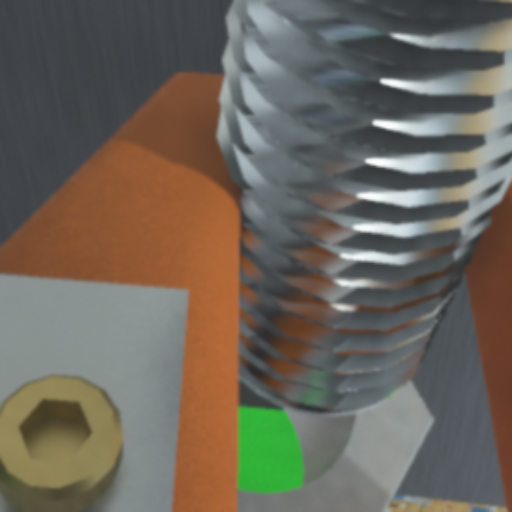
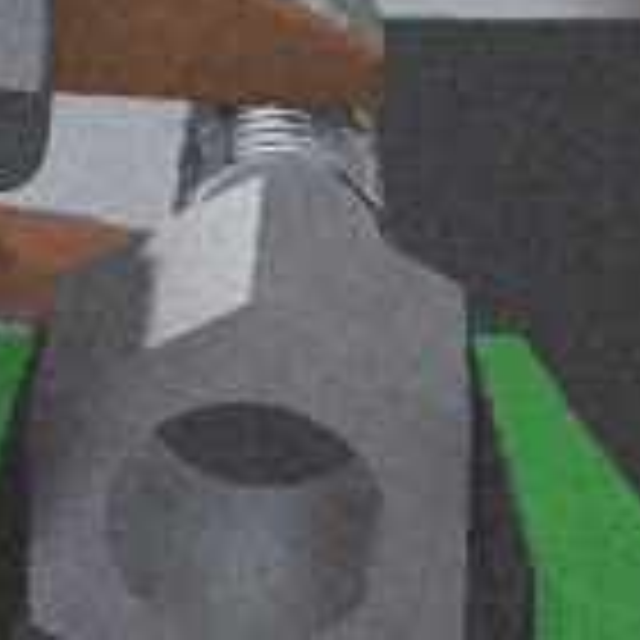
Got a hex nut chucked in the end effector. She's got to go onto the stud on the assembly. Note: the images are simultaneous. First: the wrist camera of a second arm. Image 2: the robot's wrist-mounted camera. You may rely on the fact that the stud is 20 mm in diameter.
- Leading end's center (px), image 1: (251, 379)
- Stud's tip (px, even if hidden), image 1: (314, 310)
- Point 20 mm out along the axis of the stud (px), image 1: (288, 405)
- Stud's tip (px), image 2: (280, 262)
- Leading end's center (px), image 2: (261, 376)
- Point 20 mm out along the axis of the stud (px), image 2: (282, 373)
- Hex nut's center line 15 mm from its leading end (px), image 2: (248, 507)
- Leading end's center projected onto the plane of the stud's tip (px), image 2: (261, 312)
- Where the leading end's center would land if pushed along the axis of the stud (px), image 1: (263, 320)
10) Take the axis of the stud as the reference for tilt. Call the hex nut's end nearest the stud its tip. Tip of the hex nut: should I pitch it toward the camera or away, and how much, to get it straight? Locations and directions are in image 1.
Toward, 5°
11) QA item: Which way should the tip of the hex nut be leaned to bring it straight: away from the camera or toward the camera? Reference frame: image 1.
The tip should be leaned 5° toward the camera.
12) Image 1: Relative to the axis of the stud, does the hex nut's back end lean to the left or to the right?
Left
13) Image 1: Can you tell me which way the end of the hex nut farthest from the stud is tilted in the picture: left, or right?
Left
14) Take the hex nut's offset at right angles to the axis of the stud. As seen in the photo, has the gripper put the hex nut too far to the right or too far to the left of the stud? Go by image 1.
It has put it too far to the left.
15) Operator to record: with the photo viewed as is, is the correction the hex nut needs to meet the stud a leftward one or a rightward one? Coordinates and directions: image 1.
Rightward
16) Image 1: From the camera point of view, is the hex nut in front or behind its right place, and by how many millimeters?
In front, 2 mm
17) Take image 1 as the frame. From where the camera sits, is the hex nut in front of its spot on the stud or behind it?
in front
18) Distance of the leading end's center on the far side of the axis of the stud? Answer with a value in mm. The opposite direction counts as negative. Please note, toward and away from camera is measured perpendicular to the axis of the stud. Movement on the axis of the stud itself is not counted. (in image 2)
+4
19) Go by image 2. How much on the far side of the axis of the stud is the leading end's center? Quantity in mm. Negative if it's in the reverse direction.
+4
